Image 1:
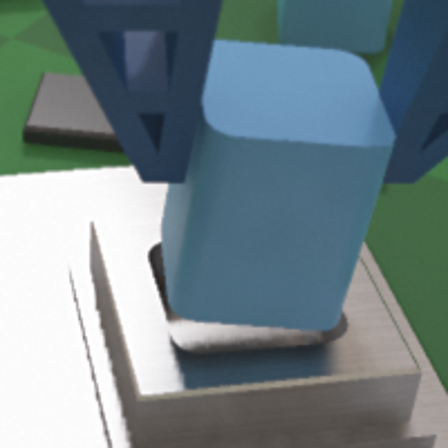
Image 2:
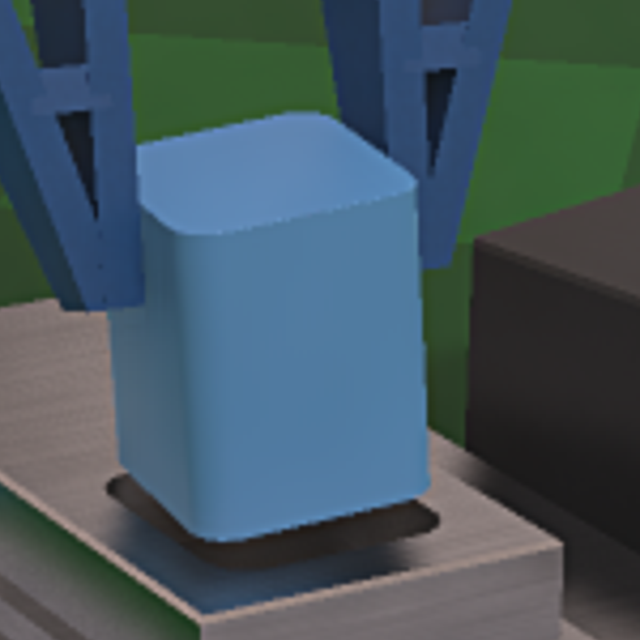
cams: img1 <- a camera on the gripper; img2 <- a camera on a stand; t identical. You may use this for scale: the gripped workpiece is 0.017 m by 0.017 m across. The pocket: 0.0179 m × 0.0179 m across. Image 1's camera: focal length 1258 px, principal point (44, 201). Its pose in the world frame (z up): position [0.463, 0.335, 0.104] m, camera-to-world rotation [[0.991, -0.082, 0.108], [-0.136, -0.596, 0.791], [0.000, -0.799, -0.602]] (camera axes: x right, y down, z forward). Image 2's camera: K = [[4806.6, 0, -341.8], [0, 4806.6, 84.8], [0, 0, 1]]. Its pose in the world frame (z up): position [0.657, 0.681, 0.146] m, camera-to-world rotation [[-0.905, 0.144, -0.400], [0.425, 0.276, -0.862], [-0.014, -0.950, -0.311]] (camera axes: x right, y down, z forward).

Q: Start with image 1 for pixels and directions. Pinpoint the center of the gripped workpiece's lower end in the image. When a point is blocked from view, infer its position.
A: (246, 270)

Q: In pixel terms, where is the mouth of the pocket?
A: (244, 288)

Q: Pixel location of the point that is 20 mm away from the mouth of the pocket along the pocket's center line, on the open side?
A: (264, 125)

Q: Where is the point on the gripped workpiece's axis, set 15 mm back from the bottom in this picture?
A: (276, 148)

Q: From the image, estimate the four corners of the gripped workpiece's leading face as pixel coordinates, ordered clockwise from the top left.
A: (157, 214), (314, 226), (344, 333), (170, 320)

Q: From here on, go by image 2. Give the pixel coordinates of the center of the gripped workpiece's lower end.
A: (272, 470)

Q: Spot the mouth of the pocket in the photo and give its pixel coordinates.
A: (271, 503)

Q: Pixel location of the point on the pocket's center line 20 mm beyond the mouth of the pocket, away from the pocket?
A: (279, 221)

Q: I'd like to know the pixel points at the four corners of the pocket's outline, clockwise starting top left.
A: (87, 480), (312, 434), (460, 526), (226, 577)

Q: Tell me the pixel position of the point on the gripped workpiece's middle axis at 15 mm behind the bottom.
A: (259, 263)

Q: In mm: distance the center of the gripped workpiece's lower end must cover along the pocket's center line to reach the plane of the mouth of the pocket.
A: 2.4 mm

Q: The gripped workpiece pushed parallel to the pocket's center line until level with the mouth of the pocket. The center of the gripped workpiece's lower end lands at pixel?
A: (271, 503)

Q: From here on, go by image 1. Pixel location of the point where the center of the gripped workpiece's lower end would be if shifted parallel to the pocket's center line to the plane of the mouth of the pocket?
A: (244, 288)

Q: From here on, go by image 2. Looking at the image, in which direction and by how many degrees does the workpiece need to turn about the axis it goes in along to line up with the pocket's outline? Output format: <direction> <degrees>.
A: counterclockwise 8

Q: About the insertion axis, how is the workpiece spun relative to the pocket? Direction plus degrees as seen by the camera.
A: CW 8°

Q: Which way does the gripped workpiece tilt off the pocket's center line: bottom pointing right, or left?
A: right

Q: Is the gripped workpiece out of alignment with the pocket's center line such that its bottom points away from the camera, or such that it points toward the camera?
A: away
